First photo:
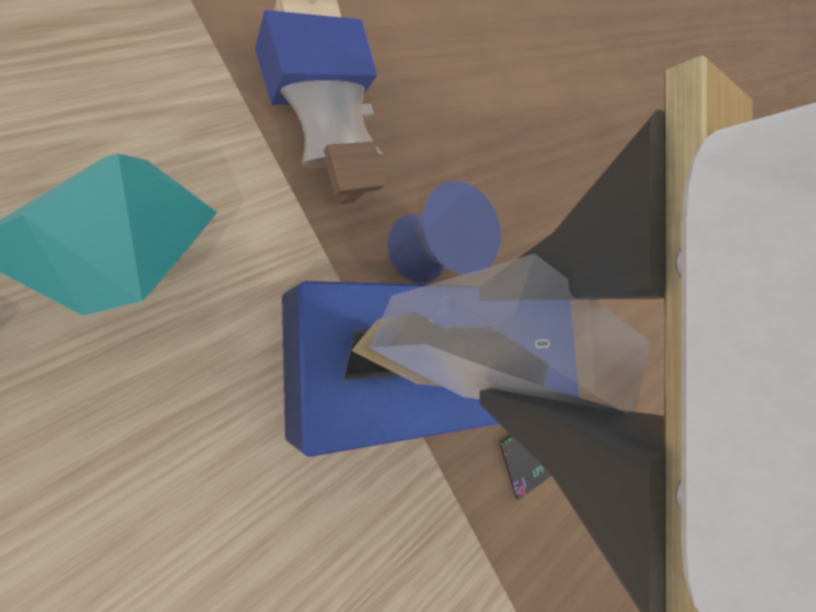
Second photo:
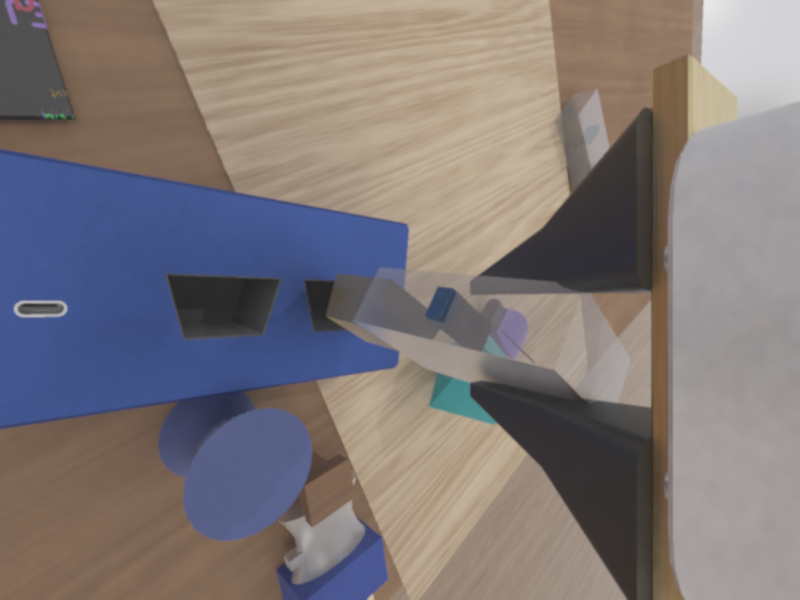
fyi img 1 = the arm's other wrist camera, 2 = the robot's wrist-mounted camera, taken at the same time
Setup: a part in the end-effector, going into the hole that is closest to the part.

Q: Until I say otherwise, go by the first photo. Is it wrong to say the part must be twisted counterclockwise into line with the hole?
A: No

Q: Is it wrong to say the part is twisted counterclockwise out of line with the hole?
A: Yes

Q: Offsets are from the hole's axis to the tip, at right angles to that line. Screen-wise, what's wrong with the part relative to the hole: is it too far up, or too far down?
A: It's too far up on the screen.
